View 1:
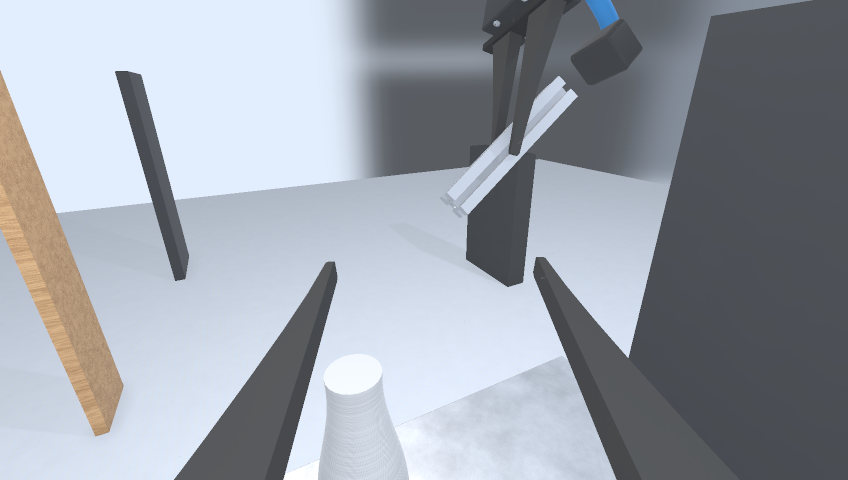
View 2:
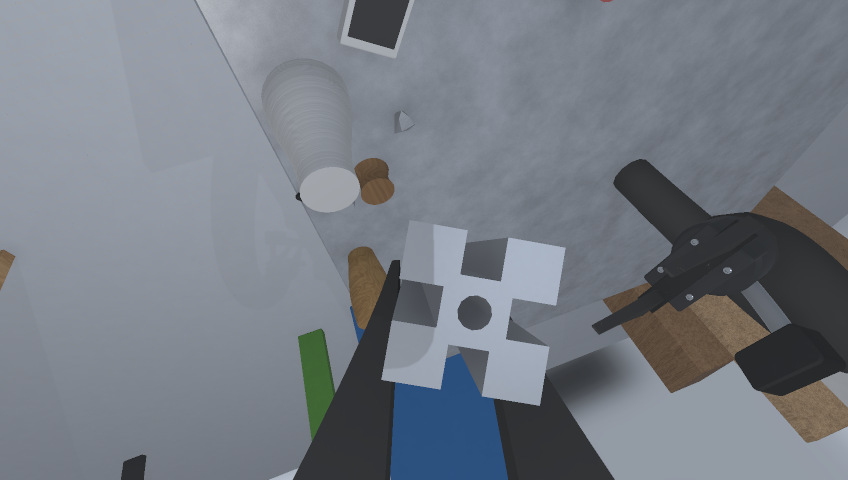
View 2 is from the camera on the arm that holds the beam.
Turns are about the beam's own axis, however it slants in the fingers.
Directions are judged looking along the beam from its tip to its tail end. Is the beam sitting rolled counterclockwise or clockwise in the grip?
counterclockwise

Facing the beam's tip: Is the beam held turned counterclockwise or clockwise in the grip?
counterclockwise
